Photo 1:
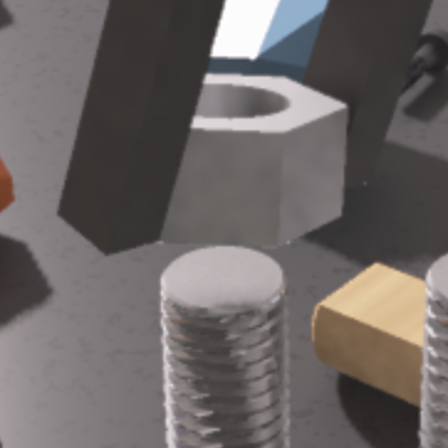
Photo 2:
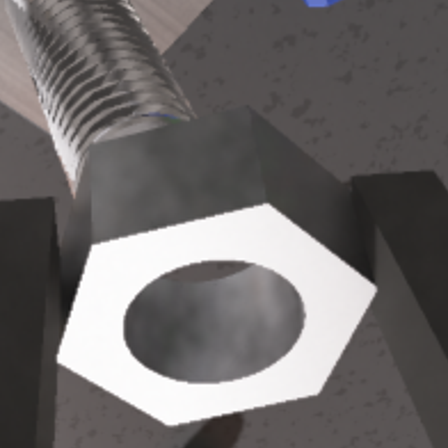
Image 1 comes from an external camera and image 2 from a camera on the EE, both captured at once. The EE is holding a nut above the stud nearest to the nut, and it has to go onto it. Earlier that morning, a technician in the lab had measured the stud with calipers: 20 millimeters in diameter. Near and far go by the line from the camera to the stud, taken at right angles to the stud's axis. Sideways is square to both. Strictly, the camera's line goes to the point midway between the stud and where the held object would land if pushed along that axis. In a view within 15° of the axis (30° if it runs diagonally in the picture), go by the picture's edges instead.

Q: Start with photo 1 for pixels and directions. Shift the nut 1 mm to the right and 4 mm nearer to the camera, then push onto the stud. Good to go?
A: Not yet. That move goes the wrong way. Swing the nut's tail end 4° to the left and 12° nearer to the camera, pivoting on its leading end. Shift the nut 1 mm to the right and 4 mm further from the camera. Then push it straight on.
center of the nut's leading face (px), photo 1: x=215, y=211
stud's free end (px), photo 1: x=223, y=276
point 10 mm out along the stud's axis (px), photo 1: x=221, y=221
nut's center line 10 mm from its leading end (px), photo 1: x=218, y=146
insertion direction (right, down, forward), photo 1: [0.06, 0.88, 0.48]
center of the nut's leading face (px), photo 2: x=200, y=223
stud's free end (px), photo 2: x=146, y=181
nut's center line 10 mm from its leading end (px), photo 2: x=207, y=280
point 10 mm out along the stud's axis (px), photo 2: x=166, y=223
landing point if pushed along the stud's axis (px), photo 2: x=170, y=163
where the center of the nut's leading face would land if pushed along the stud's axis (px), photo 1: x=217, y=290
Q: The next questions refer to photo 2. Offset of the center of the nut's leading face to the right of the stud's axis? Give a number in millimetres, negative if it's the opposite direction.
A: +4
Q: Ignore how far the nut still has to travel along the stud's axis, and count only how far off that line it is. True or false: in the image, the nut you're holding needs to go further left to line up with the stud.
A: True
